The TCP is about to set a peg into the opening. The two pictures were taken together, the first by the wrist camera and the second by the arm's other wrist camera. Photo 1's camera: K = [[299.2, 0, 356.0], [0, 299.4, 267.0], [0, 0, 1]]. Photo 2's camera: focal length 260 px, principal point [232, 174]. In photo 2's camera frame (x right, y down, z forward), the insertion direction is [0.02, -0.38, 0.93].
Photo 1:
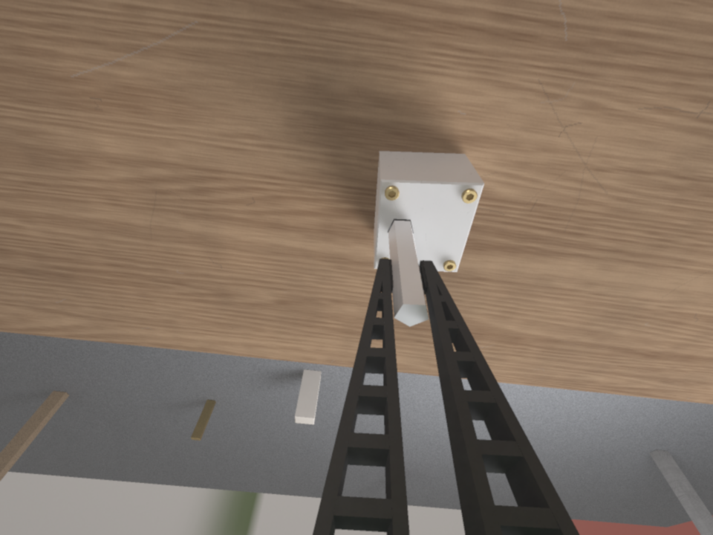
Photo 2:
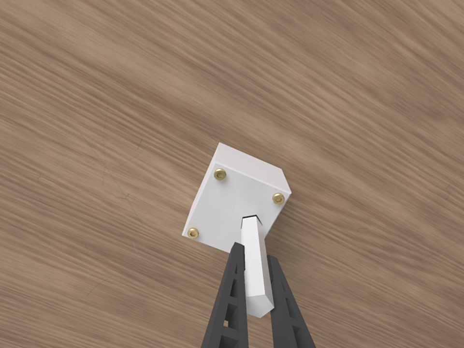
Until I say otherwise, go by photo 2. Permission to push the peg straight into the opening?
Yes. It's lined up and straight, so slide it straight in.
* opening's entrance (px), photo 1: [400, 229]
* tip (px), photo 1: [401, 230]
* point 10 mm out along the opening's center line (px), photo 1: [402, 240]
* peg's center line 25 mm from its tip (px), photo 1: [405, 262]
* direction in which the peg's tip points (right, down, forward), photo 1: [0.04, -0.64, 0.77]
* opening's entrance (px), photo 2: [251, 223]
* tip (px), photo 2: [251, 225]
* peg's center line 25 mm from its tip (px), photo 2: [253, 254]
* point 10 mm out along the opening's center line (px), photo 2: [252, 234]
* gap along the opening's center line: 1.1 mm
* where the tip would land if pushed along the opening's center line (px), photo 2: [251, 224]
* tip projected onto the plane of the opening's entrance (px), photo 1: [400, 228]
